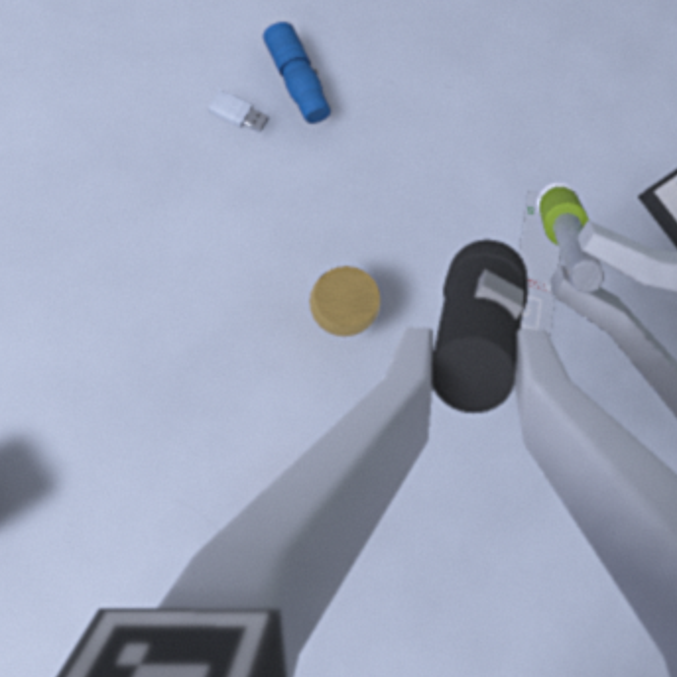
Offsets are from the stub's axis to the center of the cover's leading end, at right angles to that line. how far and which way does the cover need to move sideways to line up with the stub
25.5 mm right

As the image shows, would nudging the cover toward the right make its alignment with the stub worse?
No

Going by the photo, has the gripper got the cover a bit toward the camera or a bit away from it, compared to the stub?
A bit toward the camera, 6.6 mm.

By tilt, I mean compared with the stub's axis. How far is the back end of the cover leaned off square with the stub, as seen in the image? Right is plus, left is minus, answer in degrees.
-3°
